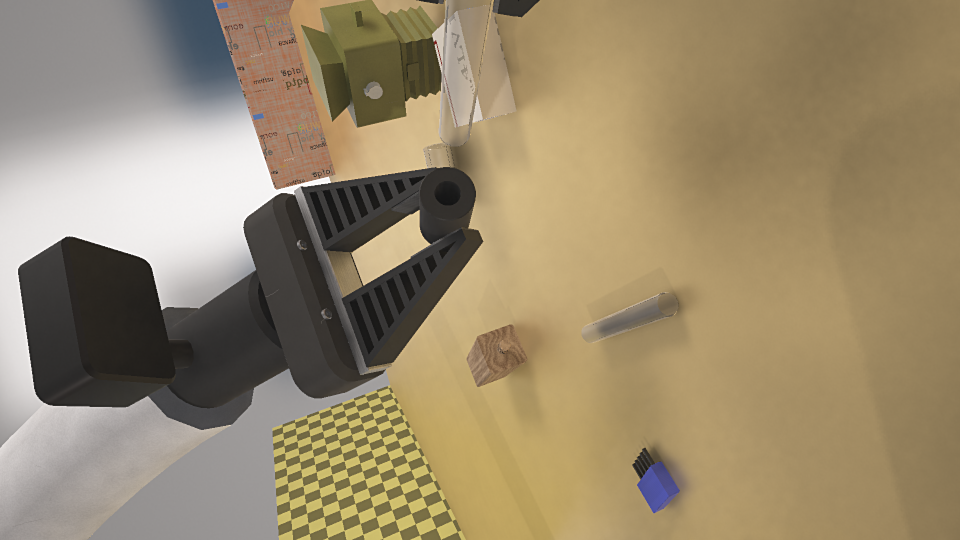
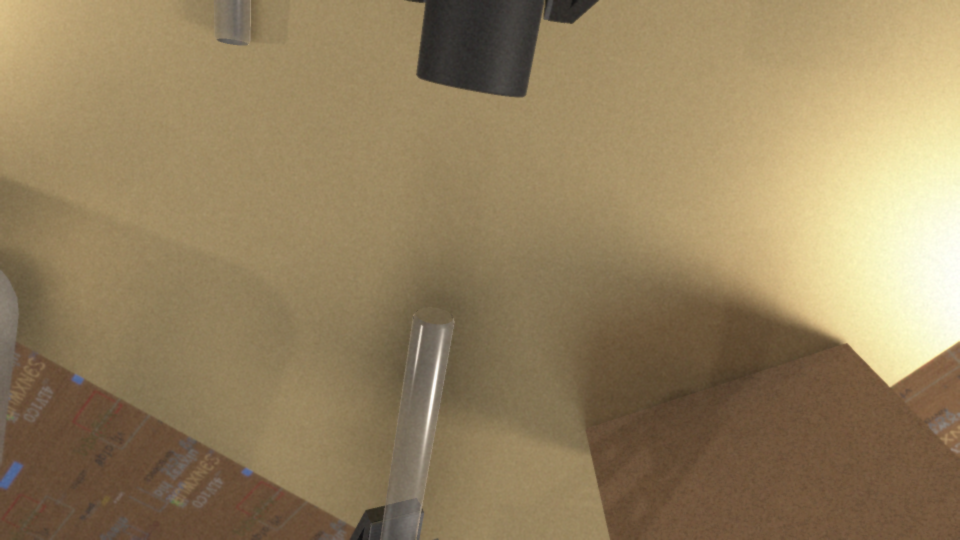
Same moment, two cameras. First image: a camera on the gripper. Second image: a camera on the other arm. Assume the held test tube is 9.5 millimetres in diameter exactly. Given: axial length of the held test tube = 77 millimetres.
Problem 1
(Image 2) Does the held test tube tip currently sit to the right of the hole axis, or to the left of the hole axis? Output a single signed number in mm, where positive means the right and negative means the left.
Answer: 0.0

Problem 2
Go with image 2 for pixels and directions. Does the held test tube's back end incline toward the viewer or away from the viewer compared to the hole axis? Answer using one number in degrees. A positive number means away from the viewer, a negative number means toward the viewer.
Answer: 0.0
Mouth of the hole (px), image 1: (447, 193)
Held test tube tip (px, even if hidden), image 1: (454, 133)
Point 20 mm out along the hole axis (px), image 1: (449, 172)
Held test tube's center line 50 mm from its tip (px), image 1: (466, 29)
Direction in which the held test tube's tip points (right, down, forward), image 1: [-0.10, 0.23, 0.97]
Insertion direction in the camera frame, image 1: [-0.10, 0.23, 0.97]
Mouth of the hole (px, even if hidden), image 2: (471, 86)
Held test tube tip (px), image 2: (434, 315)
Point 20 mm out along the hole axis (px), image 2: (455, 185)
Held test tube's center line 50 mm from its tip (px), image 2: (406, 489)
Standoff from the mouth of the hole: 50.5 mm
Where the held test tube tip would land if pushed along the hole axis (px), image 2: (471, 86)
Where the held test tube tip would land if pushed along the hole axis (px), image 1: (447, 193)
